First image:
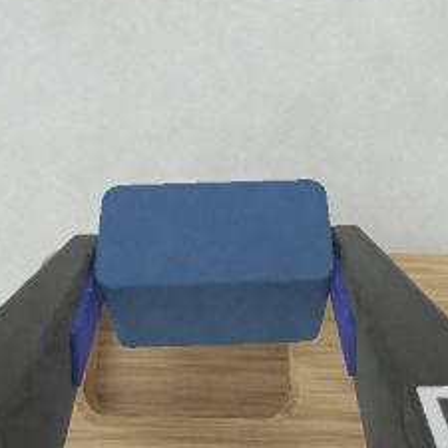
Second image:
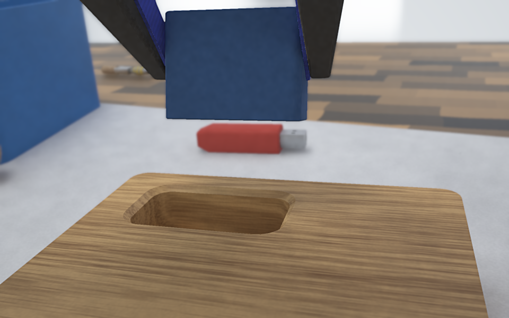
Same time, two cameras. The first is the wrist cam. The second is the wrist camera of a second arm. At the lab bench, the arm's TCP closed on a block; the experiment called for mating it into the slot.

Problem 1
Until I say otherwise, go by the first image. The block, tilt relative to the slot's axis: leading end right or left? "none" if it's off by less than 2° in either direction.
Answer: none

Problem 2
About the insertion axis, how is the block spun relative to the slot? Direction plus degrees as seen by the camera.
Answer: CCW 3°

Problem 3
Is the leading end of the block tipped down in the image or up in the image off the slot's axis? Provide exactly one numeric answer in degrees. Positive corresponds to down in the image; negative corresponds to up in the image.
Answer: 16

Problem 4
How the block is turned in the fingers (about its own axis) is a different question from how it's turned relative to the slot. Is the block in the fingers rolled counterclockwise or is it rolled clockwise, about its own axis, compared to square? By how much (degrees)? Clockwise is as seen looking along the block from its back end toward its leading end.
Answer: 0°

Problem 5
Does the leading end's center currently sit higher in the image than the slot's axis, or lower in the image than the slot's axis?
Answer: higher

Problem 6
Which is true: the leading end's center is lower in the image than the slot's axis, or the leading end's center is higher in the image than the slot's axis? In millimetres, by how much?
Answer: higher, 9.2 mm
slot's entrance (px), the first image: x=187, y=355
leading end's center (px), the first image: x=218, y=296
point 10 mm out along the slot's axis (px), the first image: x=184, y=354
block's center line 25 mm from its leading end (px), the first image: x=215, y=237
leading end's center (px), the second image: x=237, y=119
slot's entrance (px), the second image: x=210, y=206
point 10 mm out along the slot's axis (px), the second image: x=206, y=172
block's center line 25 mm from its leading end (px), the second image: x=238, y=24
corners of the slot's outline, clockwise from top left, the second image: x=122, y=219, x=158, y=185, x=293, y=194, x=274, y=232
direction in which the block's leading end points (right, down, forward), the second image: [-0.01, 0.99, 0.10]
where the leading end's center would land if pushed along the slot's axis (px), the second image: x=243, y=193
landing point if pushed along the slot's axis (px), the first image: x=221, y=305
